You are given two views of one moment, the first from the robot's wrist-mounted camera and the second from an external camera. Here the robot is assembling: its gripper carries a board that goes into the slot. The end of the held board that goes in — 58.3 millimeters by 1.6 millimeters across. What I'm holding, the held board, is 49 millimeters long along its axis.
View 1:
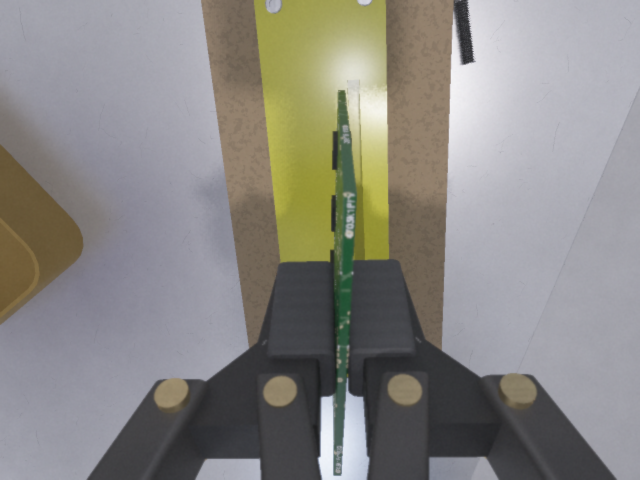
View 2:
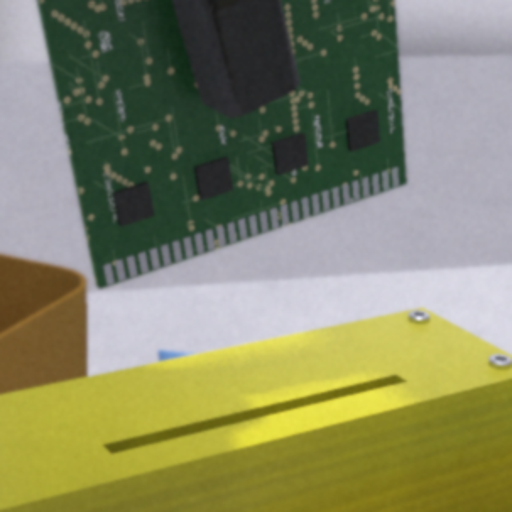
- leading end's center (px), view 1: (337, 212)
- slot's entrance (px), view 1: (357, 183)
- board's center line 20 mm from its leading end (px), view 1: (339, 259)
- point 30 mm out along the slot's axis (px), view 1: (357, 211)
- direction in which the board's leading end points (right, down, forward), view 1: [0.02, -0.53, 0.85]
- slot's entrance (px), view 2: (264, 411)
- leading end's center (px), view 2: (258, 233)
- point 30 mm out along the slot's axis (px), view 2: (273, 248)
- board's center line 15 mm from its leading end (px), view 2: (248, 151)
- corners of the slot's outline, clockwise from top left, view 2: (102, 444), (396, 374), (407, 381), (111, 454)
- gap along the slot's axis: 31.0 mm
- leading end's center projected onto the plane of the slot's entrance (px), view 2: (251, 399)
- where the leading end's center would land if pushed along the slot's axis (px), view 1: (341, 183)
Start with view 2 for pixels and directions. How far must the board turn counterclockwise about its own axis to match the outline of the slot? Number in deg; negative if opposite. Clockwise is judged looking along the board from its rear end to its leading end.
4.5
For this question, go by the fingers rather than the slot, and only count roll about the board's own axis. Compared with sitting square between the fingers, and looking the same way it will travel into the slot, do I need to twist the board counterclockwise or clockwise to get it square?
counterclockwise
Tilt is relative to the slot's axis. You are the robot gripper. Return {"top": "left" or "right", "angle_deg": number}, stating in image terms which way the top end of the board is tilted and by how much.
{"top": "left", "angle_deg": 9.1}
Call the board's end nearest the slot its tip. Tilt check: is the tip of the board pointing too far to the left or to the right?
right
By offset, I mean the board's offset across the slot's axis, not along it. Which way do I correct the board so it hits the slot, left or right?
right
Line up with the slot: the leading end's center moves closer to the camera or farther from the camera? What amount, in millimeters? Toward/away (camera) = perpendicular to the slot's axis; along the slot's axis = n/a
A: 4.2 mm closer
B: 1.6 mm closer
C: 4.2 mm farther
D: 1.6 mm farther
A
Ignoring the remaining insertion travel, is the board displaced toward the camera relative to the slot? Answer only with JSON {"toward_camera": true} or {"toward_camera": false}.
{"toward_camera": false}
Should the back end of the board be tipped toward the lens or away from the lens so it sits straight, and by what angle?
Away from the lens, 8.4°
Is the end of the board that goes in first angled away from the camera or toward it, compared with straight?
away
